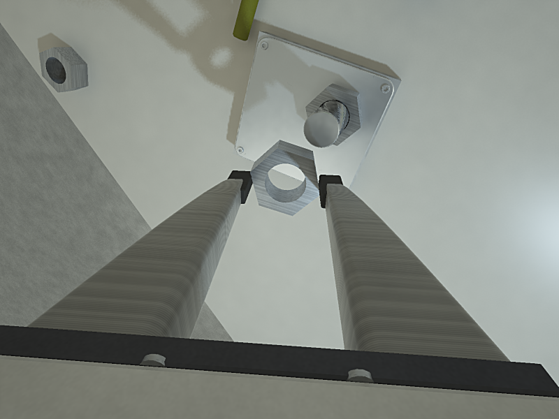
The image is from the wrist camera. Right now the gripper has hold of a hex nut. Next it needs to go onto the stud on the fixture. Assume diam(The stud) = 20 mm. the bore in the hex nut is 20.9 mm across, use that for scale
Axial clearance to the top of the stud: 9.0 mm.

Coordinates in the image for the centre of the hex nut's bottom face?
x=286, y=172
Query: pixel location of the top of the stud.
x=320, y=130
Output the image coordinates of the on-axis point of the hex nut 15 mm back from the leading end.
x=285, y=182
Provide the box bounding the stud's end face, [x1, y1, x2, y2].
[304, 112, 338, 147]
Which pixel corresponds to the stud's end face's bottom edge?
x=319, y=147
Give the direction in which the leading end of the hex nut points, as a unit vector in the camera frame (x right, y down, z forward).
[0.06, -0.44, 0.90]
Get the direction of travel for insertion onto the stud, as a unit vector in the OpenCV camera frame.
[0.31, -0.44, 0.84]
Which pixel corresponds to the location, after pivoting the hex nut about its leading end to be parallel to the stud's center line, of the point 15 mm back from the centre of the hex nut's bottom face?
x=278, y=182
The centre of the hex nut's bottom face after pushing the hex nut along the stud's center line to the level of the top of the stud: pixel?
x=291, y=167
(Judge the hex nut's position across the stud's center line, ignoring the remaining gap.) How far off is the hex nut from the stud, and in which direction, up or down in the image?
22.2 mm down
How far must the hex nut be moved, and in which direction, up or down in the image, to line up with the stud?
22.2 mm up
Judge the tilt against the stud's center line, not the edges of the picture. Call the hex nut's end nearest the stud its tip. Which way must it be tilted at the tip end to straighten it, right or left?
right
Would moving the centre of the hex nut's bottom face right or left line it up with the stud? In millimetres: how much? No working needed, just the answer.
Right, 15.8 mm
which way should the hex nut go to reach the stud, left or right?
right
